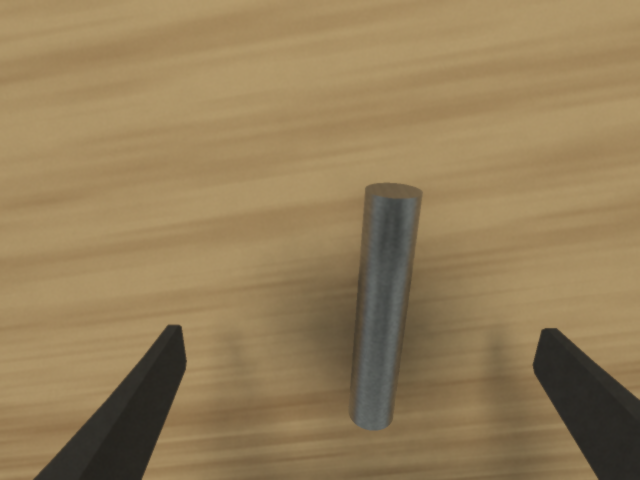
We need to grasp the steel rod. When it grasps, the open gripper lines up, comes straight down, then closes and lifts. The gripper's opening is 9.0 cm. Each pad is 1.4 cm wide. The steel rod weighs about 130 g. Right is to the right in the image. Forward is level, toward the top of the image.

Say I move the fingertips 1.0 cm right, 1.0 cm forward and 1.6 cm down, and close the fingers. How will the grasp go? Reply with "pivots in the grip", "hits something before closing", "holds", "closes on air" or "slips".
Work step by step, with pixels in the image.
Open fingertips: [234, 278] and [554, 281]
Their height above the table: 1.9 cm
Way in: clear.
Between the pads: nothing. They close 0.3 cm short of it.
Answer: closes on air
